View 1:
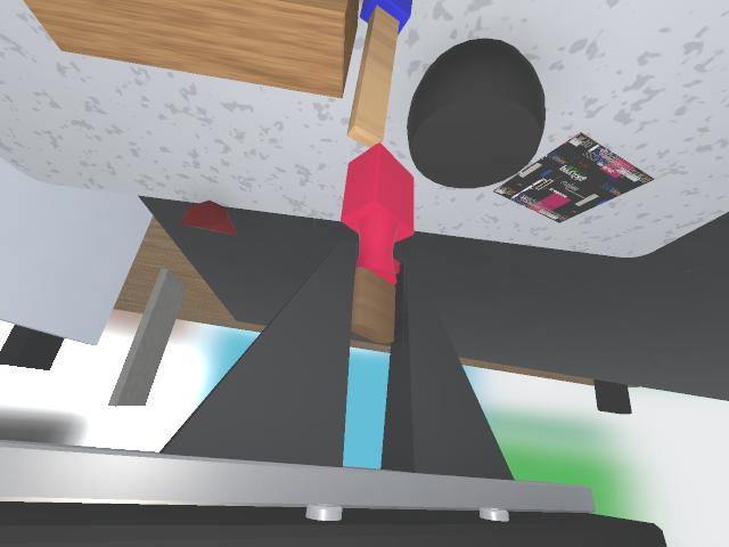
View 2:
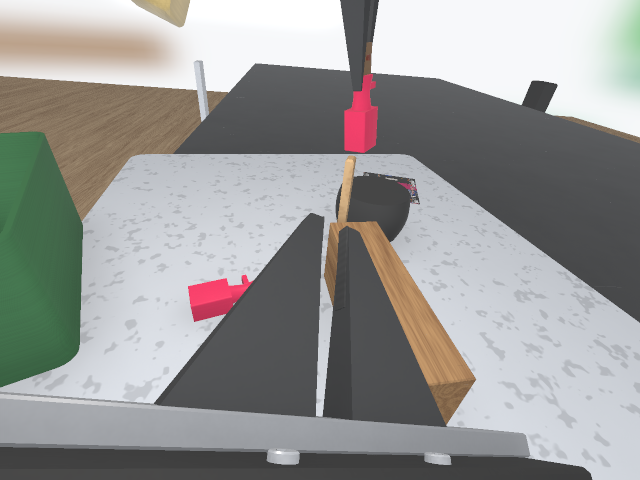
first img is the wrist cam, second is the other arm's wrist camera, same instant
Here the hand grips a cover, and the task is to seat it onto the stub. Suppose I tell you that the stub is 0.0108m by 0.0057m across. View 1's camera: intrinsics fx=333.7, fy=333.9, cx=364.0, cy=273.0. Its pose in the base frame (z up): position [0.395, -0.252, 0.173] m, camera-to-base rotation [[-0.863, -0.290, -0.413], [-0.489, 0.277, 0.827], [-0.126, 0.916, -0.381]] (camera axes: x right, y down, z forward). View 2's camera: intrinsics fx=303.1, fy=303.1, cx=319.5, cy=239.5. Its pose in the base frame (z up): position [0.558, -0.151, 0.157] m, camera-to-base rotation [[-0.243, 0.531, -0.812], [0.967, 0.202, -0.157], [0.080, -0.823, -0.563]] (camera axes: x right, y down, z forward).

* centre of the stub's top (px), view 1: [364, 141]
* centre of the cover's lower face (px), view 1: [381, 170]
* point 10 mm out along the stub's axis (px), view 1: [360, 165]
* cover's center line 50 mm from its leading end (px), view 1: [372, 301]
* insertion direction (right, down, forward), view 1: [0.13, -0.92, 0.38]
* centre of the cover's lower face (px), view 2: [360, 147]
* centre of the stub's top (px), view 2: [351, 157]
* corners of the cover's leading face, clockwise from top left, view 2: [344, 150], [357, 142], [376, 144], [364, 153]
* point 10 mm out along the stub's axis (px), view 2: [353, 142]
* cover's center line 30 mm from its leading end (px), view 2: [361, 99]
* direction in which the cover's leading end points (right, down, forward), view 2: [0.05, 0.83, 0.55]
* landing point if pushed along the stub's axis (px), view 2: [359, 153]
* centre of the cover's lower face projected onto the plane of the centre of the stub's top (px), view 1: [382, 160]
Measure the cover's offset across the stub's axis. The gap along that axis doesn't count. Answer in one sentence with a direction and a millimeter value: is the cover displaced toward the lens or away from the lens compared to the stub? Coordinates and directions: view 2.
It is displaced 9.4 mm away from the lens.
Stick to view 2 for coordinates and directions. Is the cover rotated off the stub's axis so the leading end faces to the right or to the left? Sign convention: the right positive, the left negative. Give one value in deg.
7
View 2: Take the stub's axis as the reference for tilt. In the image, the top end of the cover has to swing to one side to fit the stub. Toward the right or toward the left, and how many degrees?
Toward the right, 7°
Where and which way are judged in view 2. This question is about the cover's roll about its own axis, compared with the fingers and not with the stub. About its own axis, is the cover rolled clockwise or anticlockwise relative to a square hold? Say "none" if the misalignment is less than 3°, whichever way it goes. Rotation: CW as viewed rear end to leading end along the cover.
clockwise
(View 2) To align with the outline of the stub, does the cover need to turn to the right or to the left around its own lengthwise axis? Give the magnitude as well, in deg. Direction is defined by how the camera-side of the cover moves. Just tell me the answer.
right, 18°
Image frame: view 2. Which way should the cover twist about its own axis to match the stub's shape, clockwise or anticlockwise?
anticlockwise
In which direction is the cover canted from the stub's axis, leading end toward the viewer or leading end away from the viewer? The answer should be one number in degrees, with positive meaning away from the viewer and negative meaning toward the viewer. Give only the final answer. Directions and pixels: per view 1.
7
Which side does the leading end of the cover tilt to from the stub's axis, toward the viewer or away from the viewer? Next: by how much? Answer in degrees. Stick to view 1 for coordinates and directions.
away, 7°
